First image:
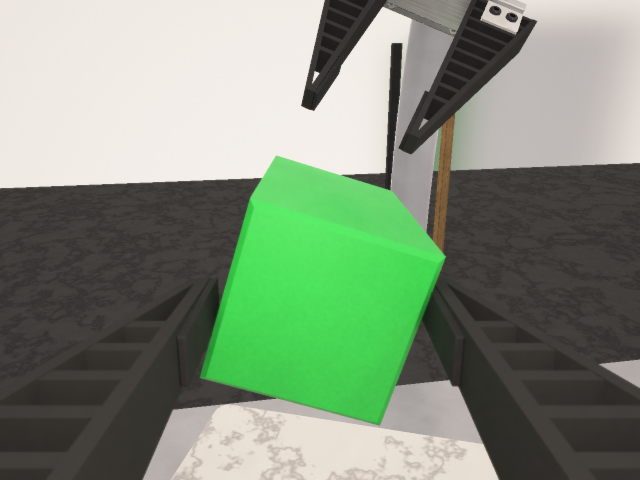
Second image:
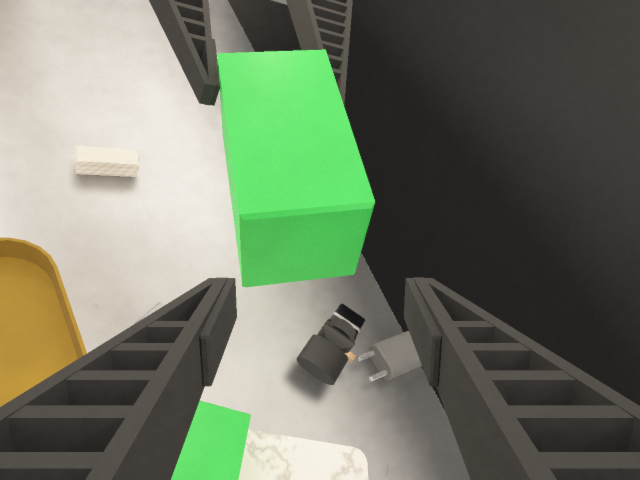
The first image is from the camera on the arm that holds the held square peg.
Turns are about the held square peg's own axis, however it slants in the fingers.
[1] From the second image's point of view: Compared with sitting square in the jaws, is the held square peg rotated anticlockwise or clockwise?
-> anticlockwise

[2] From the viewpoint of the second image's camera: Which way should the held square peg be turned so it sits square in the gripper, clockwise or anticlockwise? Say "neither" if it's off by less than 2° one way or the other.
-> clockwise
